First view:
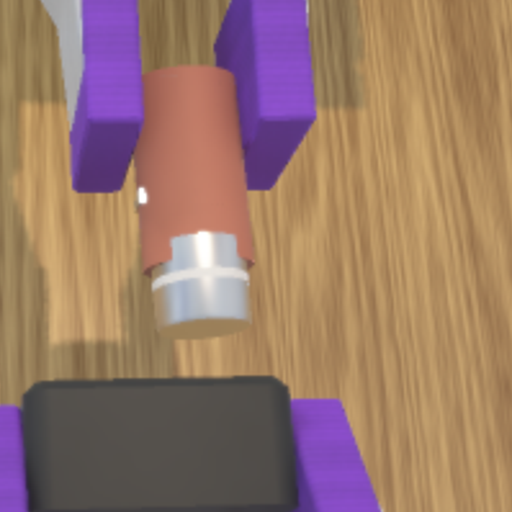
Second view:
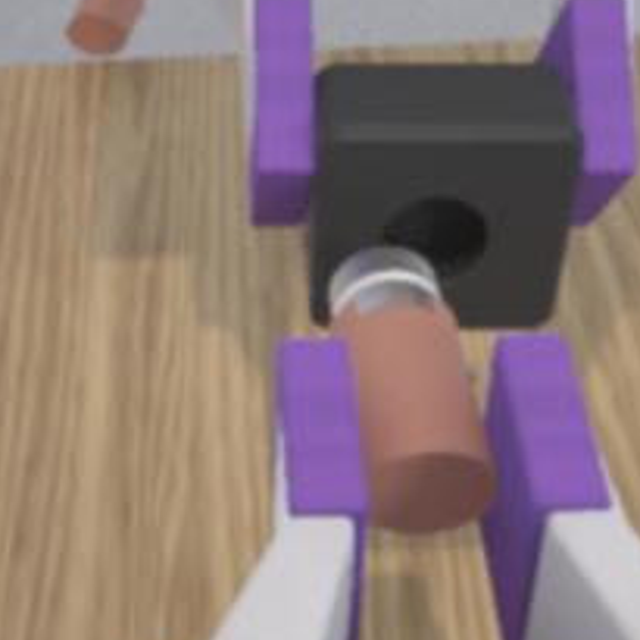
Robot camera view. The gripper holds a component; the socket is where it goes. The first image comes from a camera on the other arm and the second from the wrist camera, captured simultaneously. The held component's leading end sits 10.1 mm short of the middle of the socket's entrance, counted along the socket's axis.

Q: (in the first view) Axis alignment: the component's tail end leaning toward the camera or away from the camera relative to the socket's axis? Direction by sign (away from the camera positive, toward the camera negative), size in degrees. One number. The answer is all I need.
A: -2
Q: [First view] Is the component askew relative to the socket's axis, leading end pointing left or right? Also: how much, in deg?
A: Right, 2 degrees
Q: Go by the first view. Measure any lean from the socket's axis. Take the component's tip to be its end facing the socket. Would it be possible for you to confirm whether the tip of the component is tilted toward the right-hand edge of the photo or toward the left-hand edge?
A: It is tilted toward the right-hand edge.
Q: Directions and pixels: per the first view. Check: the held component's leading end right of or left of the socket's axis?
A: Right
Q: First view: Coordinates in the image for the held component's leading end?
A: [204, 329]
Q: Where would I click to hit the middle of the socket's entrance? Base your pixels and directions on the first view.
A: [150, 404]
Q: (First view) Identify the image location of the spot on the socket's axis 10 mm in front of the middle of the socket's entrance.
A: [146, 332]
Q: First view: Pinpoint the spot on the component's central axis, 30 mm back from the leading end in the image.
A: [184, 121]
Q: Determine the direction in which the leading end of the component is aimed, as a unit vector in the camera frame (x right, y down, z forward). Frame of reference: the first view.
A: [0.06, 0.98, -0.20]
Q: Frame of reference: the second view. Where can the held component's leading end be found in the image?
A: [381, 288]
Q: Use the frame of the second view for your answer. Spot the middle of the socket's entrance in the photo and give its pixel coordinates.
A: [434, 242]
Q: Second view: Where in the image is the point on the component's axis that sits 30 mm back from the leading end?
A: [419, 456]
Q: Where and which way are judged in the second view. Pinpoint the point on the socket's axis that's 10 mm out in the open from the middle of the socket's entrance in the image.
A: [444, 291]
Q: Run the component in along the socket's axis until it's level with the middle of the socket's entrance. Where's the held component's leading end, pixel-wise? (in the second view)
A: [374, 238]
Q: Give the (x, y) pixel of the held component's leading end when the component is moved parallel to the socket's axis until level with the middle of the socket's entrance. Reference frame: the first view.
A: [209, 402]
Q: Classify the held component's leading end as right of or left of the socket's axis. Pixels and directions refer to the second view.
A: Left
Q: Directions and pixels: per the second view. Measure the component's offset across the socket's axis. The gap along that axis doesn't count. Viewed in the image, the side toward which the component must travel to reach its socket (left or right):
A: Right
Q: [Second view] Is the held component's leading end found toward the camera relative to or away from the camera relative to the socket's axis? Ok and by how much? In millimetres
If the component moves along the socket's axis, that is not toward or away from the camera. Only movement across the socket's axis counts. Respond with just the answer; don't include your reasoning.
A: Toward, 2.3 mm
